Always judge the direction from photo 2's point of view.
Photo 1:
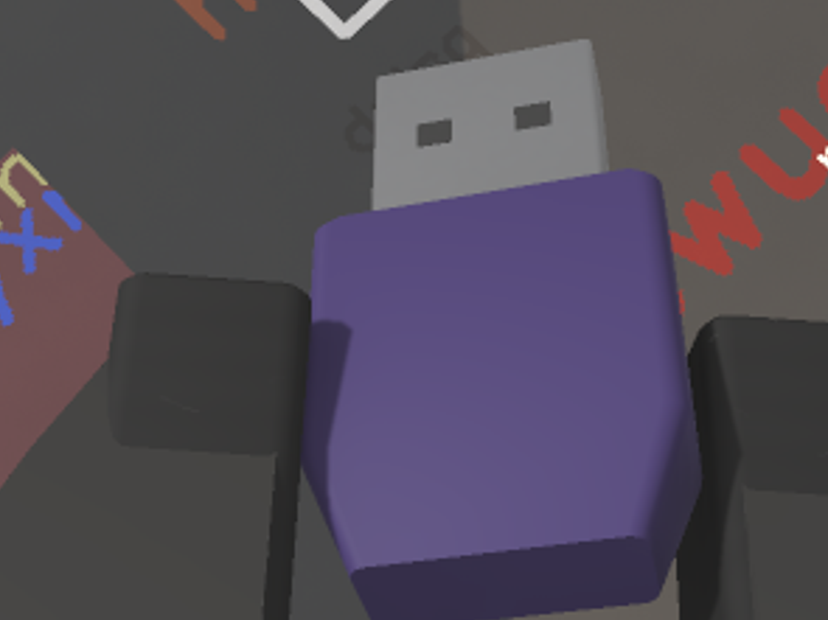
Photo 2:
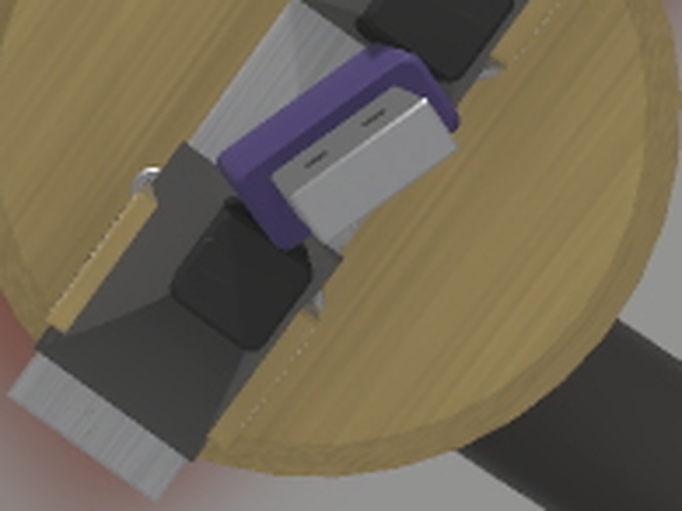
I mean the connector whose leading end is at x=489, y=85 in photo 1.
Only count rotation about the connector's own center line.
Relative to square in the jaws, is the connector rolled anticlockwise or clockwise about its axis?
clockwise
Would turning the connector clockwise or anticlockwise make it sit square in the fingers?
anticlockwise
